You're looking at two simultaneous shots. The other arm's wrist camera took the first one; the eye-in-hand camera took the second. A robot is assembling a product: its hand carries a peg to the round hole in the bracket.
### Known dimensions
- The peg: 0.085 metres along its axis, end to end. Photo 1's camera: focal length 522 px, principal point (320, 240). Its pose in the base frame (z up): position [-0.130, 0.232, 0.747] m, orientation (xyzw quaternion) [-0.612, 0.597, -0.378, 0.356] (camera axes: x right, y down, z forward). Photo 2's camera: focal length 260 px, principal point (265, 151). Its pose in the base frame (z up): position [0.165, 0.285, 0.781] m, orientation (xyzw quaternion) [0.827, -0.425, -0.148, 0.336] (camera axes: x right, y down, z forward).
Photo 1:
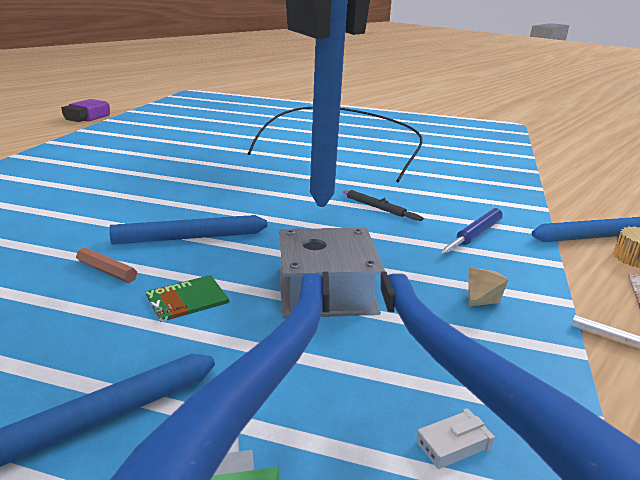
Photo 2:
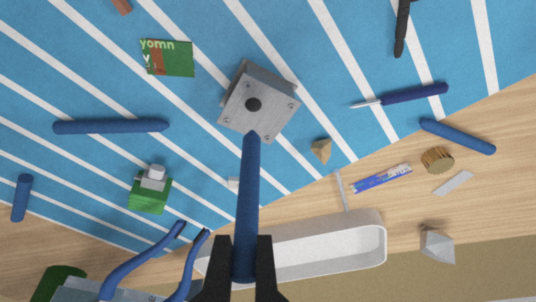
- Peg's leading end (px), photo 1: (321, 204)
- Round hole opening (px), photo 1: (314, 244)
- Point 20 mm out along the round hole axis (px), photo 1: (315, 205)
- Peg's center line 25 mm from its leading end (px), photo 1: (324, 152)
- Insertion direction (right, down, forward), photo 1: [-0.04, 0.89, 0.46]
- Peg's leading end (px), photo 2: (252, 132)
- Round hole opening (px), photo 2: (253, 104)
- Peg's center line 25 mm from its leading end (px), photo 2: (250, 163)
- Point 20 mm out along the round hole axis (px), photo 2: (253, 122)
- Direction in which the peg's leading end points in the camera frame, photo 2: [0.01, -0.74, 0.68]
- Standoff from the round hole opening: 22.4 mm
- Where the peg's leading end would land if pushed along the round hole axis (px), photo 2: (252, 111)
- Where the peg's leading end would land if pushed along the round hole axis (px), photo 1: (319, 249)
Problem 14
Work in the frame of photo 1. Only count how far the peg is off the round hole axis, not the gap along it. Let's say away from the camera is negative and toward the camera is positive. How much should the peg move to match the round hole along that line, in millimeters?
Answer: -4.7 mm
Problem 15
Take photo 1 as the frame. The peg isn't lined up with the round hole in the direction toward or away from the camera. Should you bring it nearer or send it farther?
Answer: Farther
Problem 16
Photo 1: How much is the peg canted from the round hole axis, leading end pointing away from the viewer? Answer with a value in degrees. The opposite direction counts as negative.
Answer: 5
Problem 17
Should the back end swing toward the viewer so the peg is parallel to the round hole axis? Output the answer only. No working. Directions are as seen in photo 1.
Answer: No
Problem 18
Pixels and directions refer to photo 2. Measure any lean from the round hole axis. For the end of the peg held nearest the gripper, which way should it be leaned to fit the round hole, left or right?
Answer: right
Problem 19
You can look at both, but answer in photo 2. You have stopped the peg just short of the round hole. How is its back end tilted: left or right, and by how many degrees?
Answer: Left, 3°
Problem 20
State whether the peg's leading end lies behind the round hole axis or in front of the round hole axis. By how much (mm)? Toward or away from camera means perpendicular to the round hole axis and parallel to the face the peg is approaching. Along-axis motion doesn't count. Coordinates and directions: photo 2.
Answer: 5.2 mm behind
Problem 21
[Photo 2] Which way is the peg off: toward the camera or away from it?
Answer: Away from the camera, 5.2 mm.
